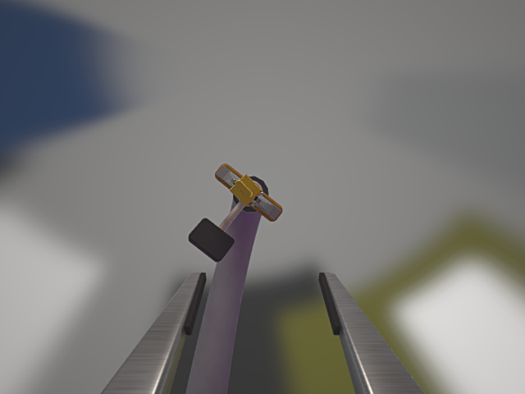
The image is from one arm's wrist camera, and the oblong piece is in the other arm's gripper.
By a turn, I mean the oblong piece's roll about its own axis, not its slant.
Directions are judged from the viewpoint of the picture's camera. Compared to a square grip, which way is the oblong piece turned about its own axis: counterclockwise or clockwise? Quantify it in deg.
clockwise, 8°
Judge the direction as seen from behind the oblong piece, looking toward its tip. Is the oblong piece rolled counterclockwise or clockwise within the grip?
counterclockwise
